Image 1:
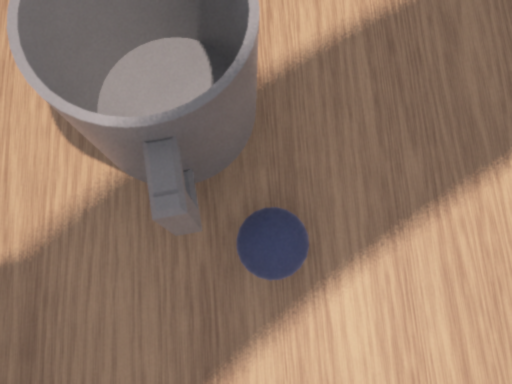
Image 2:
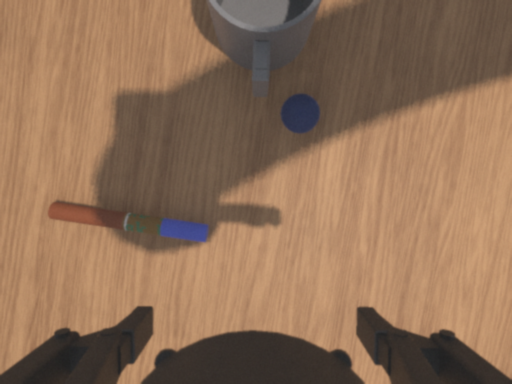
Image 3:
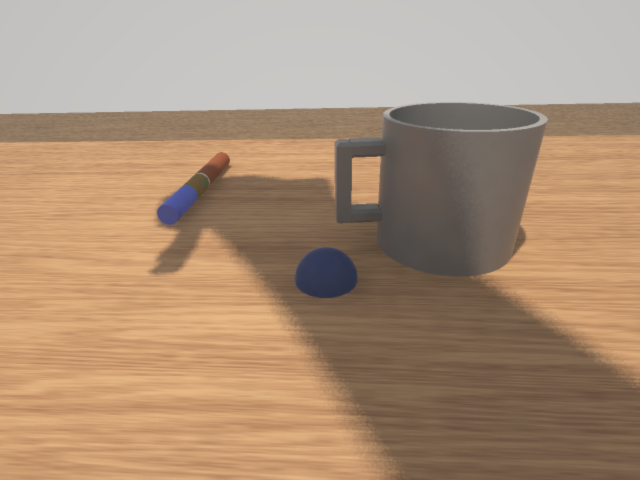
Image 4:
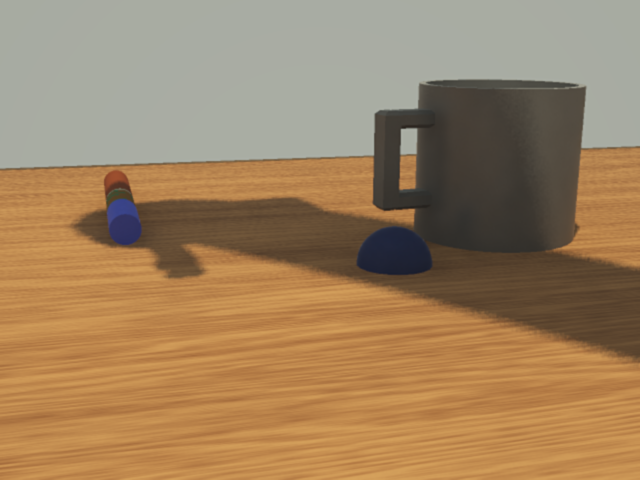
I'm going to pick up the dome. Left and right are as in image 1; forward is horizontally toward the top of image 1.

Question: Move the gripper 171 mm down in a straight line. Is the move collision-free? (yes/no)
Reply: no
